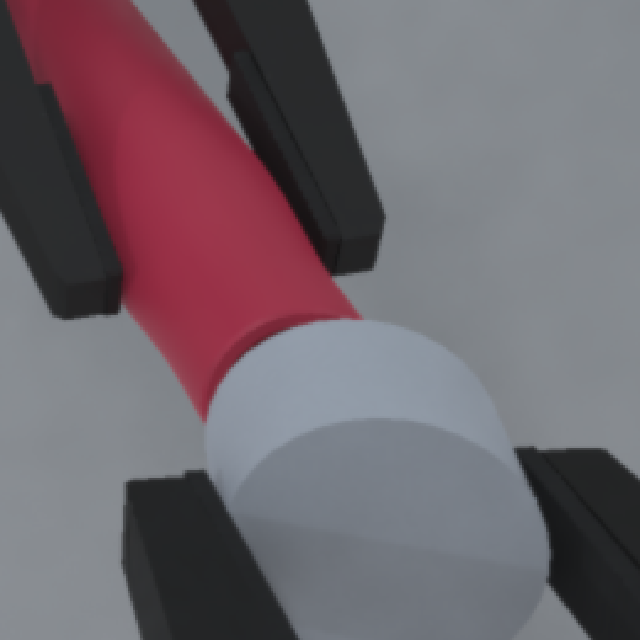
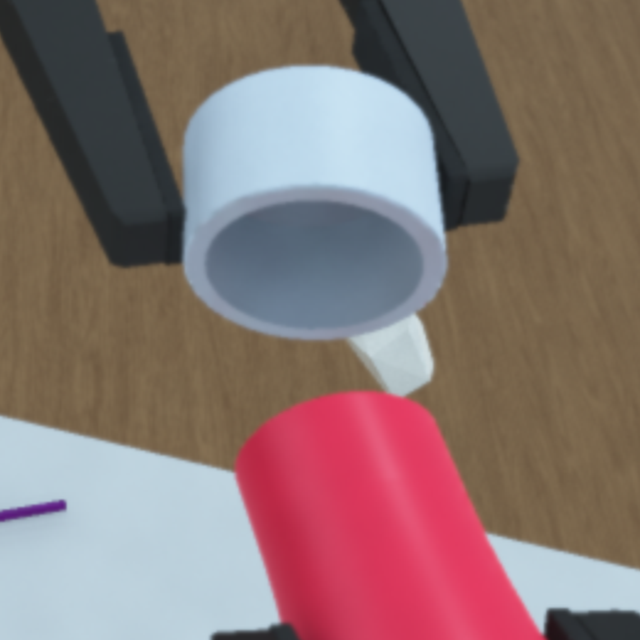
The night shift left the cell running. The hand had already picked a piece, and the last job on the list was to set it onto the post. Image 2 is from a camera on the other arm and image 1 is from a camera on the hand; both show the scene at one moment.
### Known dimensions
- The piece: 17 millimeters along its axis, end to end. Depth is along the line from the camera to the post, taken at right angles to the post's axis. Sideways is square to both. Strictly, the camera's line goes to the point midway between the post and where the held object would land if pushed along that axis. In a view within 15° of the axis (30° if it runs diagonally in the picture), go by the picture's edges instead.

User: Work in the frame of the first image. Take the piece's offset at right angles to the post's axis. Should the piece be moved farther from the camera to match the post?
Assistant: Yes
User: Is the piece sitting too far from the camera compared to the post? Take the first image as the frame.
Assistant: No
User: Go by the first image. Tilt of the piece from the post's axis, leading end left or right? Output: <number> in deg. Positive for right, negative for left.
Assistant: +11
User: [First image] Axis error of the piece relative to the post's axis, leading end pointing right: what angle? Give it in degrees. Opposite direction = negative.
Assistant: +11
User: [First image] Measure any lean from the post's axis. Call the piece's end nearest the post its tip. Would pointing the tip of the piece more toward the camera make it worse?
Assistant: No
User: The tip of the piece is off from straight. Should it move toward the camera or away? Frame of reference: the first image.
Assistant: toward
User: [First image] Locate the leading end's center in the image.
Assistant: (350, 441)
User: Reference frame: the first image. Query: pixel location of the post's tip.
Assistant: (297, 393)
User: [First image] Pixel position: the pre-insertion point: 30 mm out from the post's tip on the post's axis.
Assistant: (426, 584)
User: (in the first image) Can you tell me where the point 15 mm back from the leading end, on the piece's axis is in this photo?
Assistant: (378, 536)
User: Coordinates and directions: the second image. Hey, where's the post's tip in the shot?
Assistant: (334, 451)
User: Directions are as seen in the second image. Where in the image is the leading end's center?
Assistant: (312, 267)
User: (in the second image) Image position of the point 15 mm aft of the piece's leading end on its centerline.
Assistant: (306, 162)
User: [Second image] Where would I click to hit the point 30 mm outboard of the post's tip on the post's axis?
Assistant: (251, 237)
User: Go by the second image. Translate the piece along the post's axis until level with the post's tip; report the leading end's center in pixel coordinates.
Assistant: (369, 404)
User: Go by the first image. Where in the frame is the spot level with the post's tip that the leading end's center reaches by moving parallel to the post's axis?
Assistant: (277, 335)
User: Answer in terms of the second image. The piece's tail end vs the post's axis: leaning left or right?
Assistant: right
